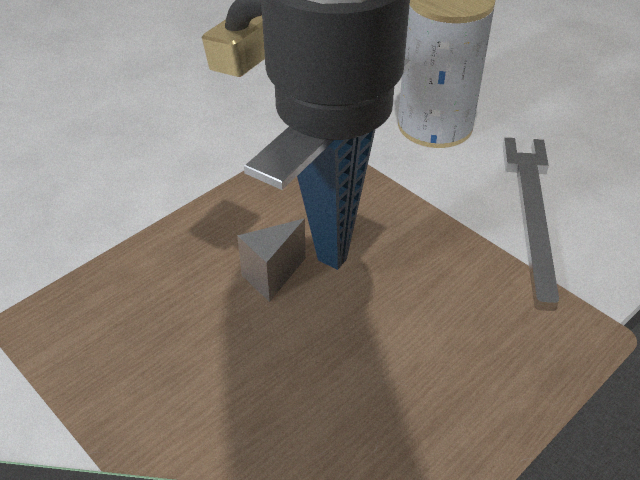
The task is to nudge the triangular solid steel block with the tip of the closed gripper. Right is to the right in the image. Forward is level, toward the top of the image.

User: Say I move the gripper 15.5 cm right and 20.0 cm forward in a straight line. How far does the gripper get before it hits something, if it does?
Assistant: About 16.9 cm
